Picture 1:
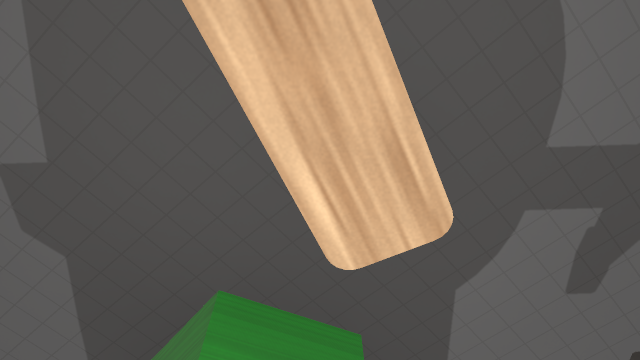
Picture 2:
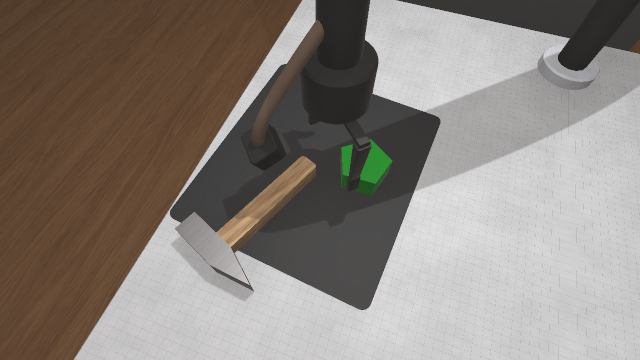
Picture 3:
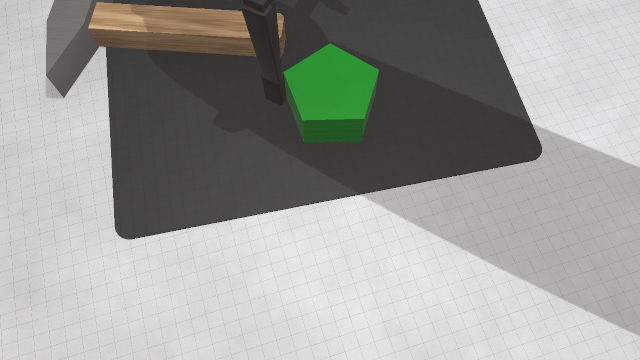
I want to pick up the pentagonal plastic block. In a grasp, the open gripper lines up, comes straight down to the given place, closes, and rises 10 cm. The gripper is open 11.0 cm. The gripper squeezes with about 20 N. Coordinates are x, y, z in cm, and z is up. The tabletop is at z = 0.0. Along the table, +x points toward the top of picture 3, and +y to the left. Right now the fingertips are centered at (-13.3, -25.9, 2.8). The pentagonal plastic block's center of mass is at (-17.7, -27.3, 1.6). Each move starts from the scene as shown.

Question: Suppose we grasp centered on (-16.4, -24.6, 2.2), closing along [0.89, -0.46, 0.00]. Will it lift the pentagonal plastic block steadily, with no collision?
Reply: No

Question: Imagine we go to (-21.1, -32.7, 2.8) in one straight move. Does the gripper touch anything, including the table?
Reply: Yes.

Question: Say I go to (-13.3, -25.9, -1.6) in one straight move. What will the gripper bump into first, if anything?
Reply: The table

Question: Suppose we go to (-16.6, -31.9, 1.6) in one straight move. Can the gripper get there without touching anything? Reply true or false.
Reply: false

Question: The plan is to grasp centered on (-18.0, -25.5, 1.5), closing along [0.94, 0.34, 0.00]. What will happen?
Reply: A finger hits the hammer on the way in.

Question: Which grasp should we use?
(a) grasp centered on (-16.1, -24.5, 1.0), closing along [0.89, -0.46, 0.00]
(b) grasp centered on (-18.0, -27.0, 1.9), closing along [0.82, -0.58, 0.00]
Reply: (b)
